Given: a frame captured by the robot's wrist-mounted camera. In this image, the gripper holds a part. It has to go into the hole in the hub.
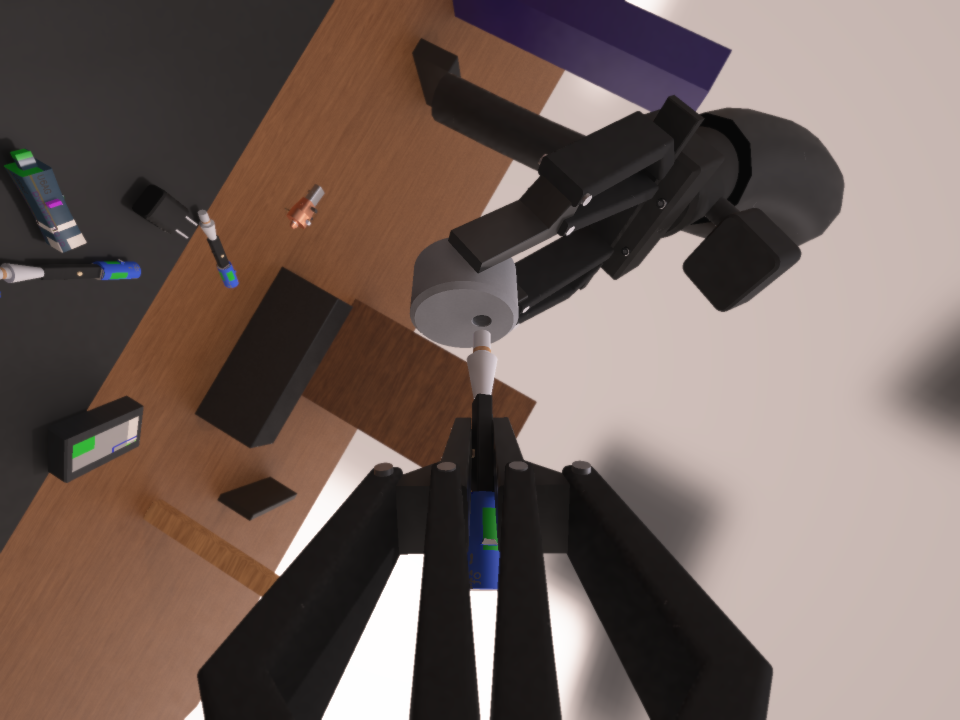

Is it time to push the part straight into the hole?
Yes. It's lined up and straight, so guide it straight in.
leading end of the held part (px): [481, 334]
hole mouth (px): [481, 321]
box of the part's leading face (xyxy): [473, 329, 490, 339]
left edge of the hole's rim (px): [472, 321]
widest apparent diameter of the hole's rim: 19 px
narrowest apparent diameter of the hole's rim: 11 px
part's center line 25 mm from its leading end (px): [482, 392]
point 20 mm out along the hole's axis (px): [482, 365]
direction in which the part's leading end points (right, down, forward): [0.00, -0.86, 0.51]
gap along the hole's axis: 6.3 mm
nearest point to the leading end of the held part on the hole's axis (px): [481, 334]
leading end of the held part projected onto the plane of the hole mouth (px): [481, 321]
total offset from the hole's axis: 0.0 mm
